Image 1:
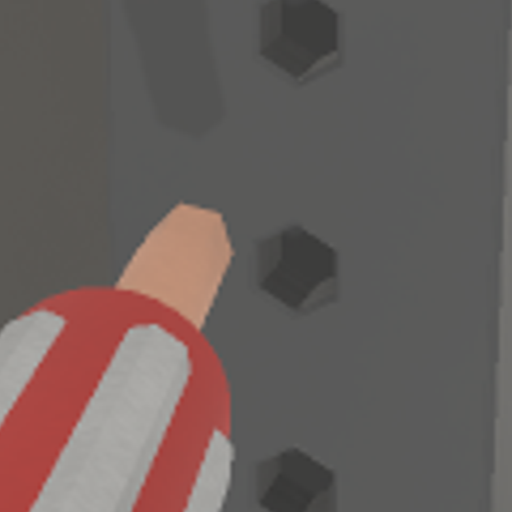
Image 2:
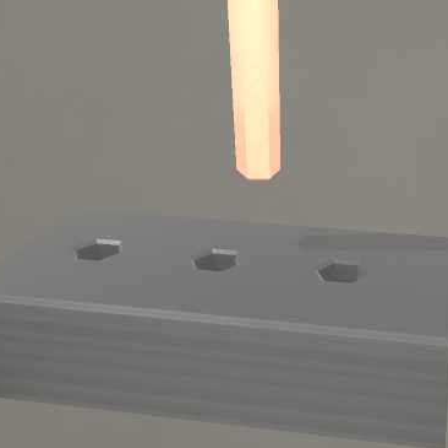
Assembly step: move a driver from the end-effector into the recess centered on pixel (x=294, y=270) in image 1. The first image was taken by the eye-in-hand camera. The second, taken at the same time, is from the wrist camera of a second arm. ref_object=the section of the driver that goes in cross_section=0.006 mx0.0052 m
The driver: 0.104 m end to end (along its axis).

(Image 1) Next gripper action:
Swing the driver's tail end 10° left and 4° toward the bottom of the picture, pivoting on its tip. Turn it 17° clockwise, as seen from its tail end. Shift the driver 4.3 mm right and 5.7 mm toward the bottom of the picture. Then push it straight in.
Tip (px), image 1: (191, 241)
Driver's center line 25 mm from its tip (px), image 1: (145, 332)
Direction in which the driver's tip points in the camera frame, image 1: [0.00, -0.29, 0.96]
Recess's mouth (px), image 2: (216, 259)
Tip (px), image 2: (258, 171)
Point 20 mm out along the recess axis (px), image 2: (204, 120)
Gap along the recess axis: 12.0 mm
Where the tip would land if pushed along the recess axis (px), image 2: (263, 249)
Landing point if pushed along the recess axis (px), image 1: (237, 195)
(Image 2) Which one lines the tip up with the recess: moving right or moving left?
Left
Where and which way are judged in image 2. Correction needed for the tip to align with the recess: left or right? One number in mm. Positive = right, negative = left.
-6.7
